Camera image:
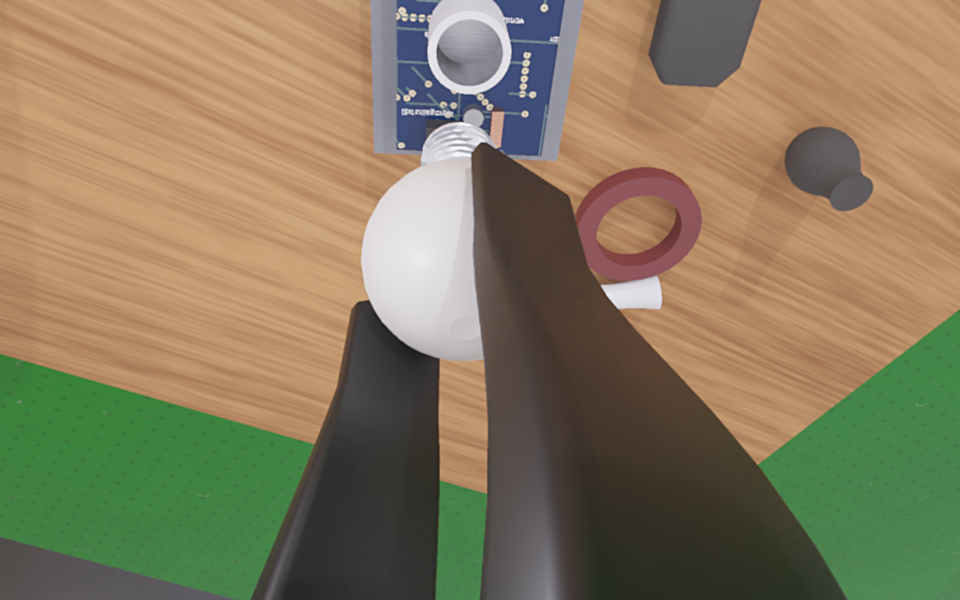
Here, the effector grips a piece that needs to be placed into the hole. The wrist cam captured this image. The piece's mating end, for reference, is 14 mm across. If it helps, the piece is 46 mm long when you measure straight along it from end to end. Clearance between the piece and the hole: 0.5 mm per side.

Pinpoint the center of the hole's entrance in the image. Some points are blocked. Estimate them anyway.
(469, 53)

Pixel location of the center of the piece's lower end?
(459, 155)

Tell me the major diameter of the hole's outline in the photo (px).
68

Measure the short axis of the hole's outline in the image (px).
67

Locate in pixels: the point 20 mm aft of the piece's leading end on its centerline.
(461, 216)

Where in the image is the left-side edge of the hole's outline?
(435, 56)

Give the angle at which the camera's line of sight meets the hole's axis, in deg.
20

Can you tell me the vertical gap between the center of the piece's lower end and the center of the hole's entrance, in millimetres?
37.1

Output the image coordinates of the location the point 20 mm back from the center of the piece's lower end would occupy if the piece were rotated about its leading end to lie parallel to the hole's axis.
(462, 214)

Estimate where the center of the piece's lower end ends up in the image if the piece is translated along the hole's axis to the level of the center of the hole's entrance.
(454, 77)

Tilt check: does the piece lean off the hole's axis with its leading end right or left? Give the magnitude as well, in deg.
0 degrees

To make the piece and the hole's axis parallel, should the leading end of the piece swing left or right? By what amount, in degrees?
0 degrees

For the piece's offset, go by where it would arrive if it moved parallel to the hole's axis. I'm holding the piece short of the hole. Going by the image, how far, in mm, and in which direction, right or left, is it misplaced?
3.7 mm, left

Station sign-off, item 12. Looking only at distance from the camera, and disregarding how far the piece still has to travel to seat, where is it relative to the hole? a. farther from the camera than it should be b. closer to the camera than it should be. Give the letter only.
a

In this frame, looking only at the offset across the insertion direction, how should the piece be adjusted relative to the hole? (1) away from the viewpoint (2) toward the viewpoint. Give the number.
2

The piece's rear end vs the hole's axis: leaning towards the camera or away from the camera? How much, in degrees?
1 degree away

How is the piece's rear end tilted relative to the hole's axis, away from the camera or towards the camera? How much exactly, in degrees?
1 degree away
